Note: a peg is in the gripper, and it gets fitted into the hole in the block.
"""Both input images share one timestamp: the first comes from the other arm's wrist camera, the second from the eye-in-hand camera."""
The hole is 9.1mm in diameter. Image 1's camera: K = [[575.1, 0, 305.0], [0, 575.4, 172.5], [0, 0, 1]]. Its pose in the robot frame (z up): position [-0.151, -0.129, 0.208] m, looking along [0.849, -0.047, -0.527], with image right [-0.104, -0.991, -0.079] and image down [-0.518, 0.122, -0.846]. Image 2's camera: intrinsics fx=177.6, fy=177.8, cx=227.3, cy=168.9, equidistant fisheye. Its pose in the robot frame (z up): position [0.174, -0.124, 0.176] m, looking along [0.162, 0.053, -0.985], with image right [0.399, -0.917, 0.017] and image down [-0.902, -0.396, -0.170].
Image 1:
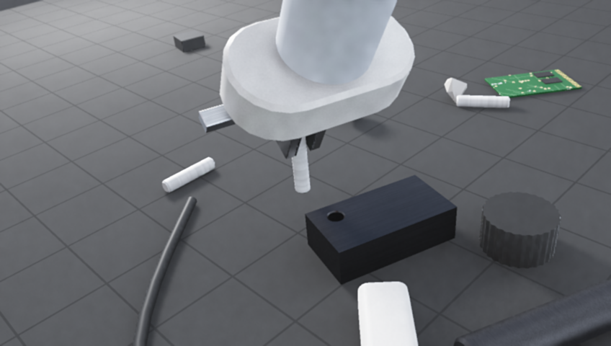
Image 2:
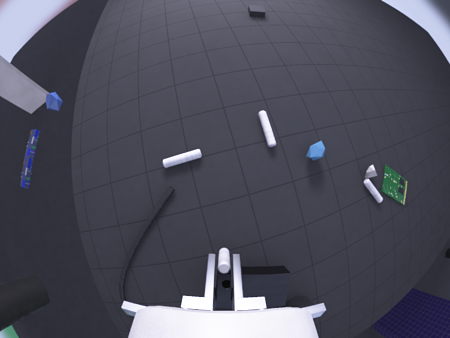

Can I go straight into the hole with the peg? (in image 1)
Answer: No. Shift the peg 17.4 mm right and 28.0 mm to the near side. Then push it straight in.
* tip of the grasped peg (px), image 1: (302, 190)
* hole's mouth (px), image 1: (335, 216)
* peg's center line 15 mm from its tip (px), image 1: (300, 168)
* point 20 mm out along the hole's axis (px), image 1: (333, 185)
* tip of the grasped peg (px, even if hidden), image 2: (224, 252)
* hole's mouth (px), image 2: (226, 284)
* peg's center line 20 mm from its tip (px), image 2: (224, 259)
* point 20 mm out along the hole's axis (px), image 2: (227, 295)
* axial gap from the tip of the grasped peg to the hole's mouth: 0.2 mm
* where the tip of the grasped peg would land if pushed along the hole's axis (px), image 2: (224, 252)
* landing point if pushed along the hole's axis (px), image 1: (302, 190)
